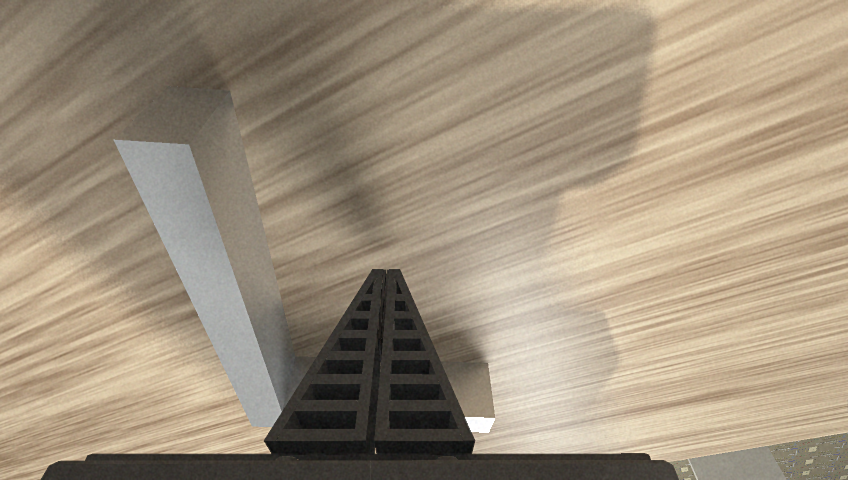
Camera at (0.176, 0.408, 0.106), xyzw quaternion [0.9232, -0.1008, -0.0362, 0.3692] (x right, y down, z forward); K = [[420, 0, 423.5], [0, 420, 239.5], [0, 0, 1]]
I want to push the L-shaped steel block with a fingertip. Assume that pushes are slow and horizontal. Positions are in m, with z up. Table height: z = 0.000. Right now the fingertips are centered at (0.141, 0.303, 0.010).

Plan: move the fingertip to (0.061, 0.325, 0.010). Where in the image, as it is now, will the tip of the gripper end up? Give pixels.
(142, 273)

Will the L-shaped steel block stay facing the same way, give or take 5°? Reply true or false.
false
